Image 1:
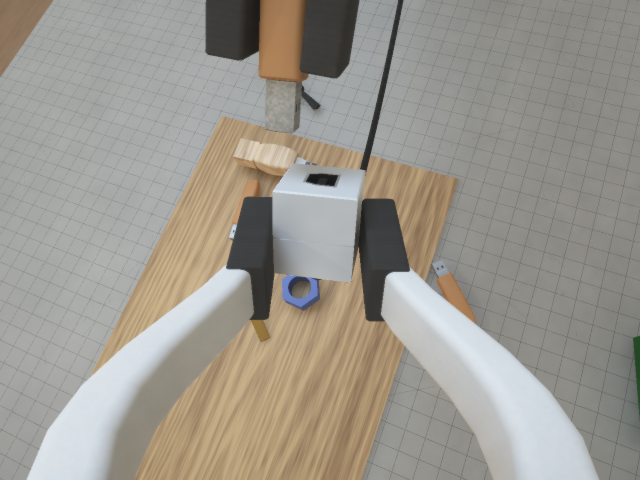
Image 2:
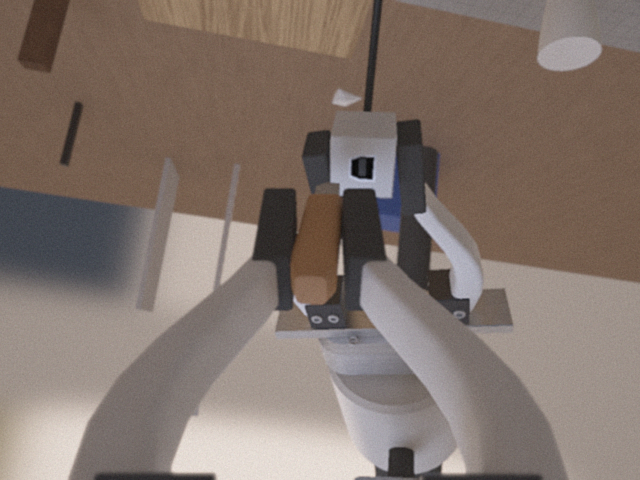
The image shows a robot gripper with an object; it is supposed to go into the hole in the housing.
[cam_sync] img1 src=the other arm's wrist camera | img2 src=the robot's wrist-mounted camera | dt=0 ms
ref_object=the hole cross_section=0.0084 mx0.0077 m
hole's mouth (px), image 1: (322, 179)
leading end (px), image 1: (281, 129)
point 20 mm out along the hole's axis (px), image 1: (325, 101)
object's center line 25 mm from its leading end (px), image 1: (286, 18)
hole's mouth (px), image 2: (362, 168)
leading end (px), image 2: (328, 194)
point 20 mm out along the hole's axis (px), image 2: (359, 197)
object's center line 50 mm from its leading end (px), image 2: (311, 284)
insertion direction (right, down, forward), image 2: [0.11, -0.56, 0.82]
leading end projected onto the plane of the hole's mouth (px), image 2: (331, 175)
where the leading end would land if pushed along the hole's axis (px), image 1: (281, 179)
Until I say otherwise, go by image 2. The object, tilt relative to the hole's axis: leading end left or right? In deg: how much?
left, 1°
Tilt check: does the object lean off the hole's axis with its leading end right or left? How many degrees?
left, 1°
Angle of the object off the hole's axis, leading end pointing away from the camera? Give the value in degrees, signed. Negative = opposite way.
5
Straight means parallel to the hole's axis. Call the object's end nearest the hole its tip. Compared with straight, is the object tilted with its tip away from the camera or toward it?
It's tilted with its tip away from the camera.
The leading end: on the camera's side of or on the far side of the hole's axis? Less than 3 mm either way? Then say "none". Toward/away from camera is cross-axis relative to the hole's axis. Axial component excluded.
far side
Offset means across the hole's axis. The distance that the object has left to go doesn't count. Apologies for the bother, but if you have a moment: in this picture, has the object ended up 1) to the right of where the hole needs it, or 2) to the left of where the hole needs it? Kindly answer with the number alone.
2
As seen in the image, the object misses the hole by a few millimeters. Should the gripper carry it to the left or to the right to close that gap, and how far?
To the right, 9.7 mm
